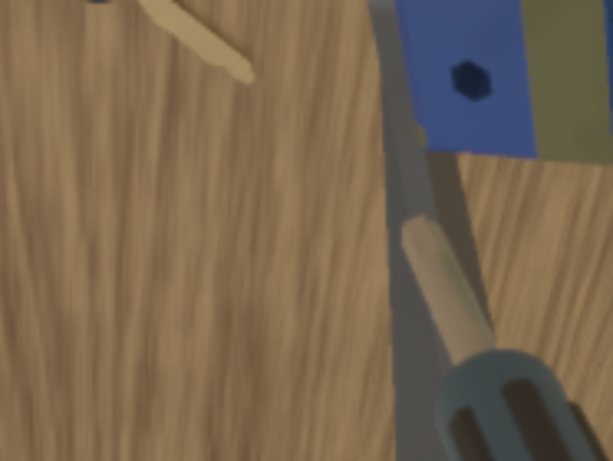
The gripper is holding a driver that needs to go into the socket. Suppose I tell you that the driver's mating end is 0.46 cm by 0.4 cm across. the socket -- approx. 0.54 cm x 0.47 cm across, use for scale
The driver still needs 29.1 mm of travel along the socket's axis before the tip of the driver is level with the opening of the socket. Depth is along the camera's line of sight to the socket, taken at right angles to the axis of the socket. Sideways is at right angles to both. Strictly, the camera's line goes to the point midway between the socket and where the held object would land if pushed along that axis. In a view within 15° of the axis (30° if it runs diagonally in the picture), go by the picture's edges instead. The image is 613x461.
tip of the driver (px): [420, 234]
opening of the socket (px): [471, 81]
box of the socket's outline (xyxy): [450, 60, 492, 101]
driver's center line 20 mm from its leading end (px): [458, 316]
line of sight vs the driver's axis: 25°
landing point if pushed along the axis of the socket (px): [474, 95]
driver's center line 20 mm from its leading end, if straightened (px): [376, 348]

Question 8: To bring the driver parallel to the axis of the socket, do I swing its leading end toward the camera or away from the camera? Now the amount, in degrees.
toward, 20°

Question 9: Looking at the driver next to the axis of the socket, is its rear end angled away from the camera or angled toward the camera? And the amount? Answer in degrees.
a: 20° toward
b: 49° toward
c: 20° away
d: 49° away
a

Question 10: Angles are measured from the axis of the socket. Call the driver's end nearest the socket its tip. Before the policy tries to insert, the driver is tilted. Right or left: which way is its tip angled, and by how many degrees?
Left, 18 degrees

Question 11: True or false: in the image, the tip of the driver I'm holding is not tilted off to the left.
False

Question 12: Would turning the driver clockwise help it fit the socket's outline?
No.

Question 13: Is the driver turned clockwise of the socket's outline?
Yes.
